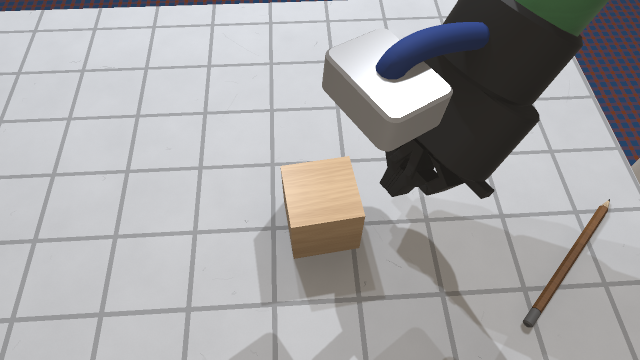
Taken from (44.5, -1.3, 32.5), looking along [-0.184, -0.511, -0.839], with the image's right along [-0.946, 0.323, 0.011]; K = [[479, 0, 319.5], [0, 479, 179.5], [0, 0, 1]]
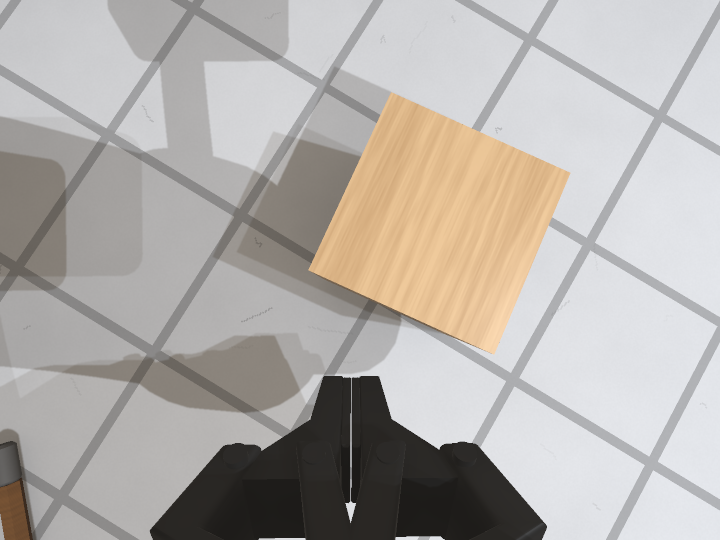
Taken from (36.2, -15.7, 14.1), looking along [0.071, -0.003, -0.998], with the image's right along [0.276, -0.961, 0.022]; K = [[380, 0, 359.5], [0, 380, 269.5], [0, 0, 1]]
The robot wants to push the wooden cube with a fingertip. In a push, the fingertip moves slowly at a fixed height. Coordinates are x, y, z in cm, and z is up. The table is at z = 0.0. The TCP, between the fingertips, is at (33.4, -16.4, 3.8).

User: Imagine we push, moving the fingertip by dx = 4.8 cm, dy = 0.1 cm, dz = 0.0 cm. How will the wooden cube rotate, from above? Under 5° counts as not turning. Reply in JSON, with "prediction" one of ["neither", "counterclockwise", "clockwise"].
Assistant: {"prediction": "clockwise"}

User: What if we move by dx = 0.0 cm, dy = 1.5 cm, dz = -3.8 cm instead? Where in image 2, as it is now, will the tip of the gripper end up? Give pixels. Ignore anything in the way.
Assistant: (310, 362)

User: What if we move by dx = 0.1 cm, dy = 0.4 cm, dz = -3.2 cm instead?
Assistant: (340, 371)
